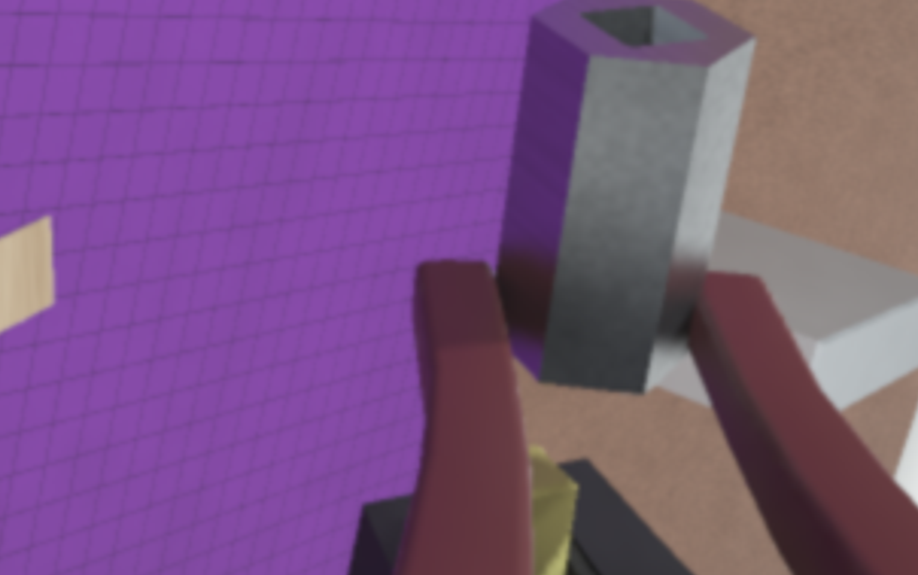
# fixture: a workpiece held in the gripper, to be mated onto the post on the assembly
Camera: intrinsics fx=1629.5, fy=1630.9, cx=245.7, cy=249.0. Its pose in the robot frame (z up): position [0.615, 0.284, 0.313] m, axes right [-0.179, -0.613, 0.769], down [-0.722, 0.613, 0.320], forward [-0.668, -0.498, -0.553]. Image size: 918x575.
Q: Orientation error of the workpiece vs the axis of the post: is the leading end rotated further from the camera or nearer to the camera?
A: further
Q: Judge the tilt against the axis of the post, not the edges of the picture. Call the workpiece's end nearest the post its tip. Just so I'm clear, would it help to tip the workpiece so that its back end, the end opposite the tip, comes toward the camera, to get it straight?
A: No
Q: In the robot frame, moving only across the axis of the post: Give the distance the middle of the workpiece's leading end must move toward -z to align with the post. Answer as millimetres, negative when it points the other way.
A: 2
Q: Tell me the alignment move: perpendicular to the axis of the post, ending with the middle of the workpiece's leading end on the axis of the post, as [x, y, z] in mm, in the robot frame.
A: [1.2, 3.2, -2.2]
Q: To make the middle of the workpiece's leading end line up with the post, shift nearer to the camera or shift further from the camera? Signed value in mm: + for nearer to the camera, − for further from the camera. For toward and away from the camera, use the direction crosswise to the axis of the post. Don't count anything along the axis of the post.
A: 2
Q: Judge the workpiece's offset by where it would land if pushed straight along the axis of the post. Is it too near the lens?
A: No
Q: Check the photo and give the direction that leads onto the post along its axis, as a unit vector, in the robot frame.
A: [-0.94, 0.34, 0.01]
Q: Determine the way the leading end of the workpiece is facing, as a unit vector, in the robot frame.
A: [-0.95, 0.32, -0.02]
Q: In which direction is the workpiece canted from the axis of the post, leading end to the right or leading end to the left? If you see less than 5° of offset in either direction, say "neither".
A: neither
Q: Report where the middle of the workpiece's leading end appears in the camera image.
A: [587, 344]
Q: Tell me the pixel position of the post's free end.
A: [524, 468]
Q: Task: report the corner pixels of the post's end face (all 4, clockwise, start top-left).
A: [478, 456], [537, 444], [571, 481], [511, 493]
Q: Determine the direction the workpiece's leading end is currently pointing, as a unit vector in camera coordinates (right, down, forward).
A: [-0.05, 0.87, 0.48]
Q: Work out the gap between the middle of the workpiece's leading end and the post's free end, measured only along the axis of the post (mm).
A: 11 mm
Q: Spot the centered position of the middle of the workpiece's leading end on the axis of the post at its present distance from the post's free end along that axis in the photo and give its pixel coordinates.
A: [540, 351]
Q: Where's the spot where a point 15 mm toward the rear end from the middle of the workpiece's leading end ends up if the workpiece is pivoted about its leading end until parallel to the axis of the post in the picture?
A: [613, 167]
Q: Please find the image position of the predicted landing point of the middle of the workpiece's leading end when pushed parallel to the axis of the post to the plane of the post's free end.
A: [570, 461]
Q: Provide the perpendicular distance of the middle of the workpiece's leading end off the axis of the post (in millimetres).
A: 4 mm
